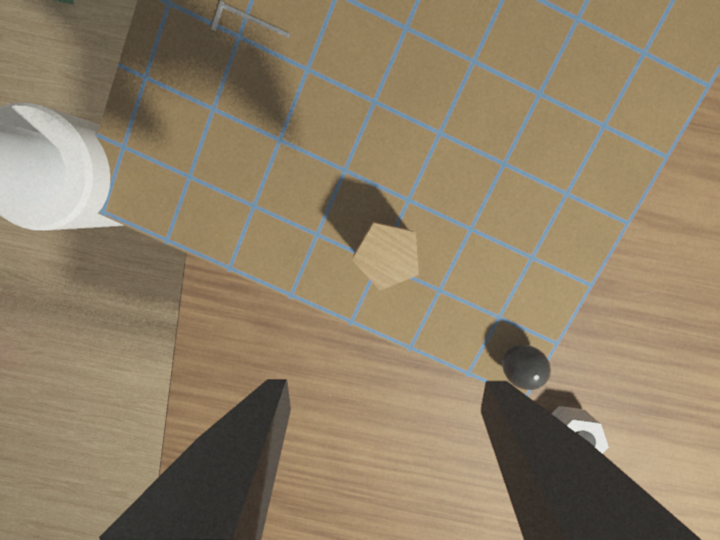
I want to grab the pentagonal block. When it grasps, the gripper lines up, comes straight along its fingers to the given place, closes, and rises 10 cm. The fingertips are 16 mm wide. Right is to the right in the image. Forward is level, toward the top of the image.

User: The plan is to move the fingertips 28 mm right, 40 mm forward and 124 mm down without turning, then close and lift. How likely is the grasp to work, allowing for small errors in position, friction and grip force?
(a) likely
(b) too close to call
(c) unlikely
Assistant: c

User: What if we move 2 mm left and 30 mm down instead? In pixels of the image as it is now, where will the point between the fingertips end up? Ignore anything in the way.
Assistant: [376, 361]

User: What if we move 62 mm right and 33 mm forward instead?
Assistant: [556, 314]
